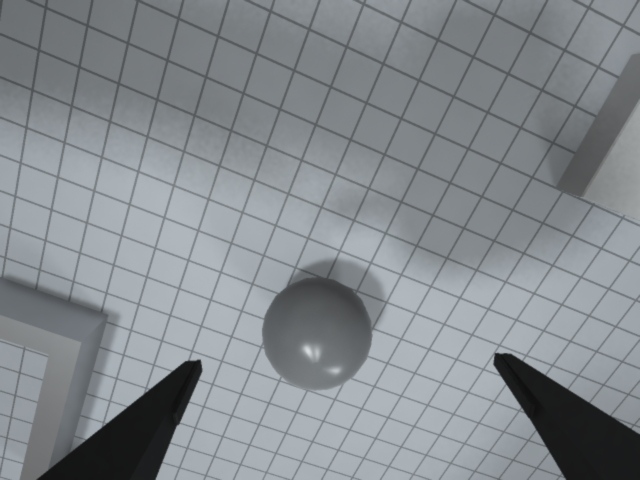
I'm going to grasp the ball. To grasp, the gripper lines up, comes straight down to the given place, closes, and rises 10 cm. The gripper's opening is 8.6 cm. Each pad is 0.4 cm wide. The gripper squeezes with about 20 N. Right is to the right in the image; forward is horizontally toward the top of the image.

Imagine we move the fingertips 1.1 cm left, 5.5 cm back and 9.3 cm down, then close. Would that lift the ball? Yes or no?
Yes
